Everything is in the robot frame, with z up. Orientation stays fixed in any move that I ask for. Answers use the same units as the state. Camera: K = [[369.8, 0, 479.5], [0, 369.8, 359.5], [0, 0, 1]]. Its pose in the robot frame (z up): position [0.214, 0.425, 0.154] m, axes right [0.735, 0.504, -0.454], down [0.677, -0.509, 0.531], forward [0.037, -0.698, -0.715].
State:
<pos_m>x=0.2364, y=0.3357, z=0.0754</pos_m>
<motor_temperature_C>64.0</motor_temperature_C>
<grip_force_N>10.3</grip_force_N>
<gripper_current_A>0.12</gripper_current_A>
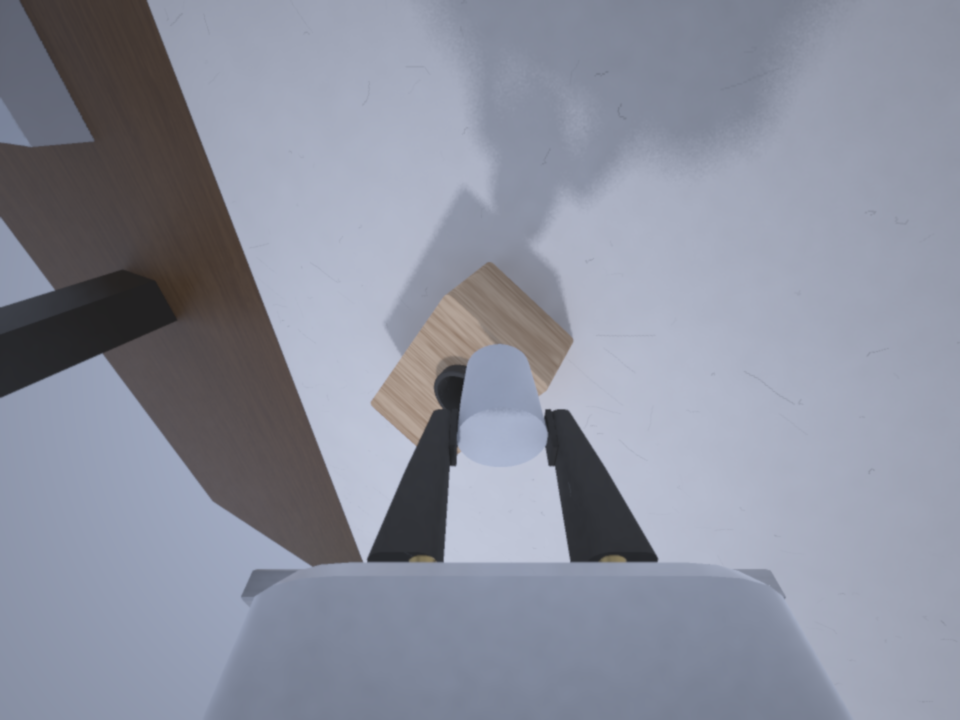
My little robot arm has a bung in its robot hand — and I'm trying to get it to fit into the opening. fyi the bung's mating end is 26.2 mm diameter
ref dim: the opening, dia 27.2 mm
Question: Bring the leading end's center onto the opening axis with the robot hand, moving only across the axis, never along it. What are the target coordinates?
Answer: x=0.2368, y=0.2981, z=0.0754
